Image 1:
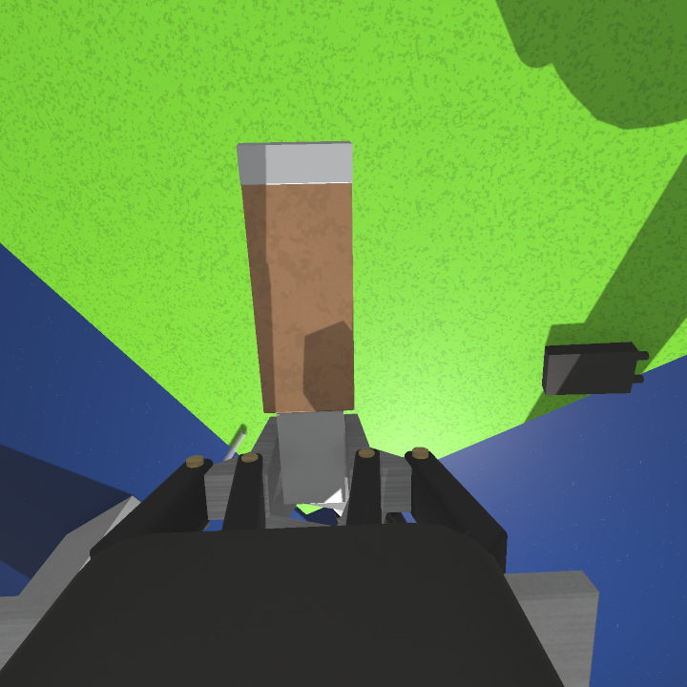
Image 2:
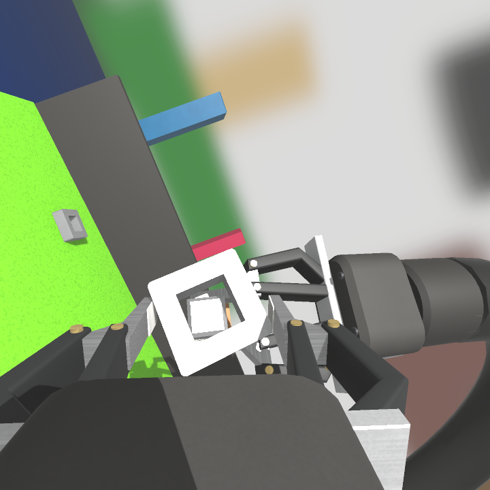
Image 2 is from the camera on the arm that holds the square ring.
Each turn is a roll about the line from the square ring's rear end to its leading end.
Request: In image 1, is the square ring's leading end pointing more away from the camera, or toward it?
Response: Toward

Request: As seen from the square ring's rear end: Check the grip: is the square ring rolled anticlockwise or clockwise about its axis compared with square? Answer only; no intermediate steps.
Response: Anticlockwise

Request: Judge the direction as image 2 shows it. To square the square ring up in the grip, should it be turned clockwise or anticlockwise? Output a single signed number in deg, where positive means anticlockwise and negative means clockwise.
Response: -24

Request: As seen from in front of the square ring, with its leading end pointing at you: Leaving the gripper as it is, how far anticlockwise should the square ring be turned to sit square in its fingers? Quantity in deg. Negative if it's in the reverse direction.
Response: +24
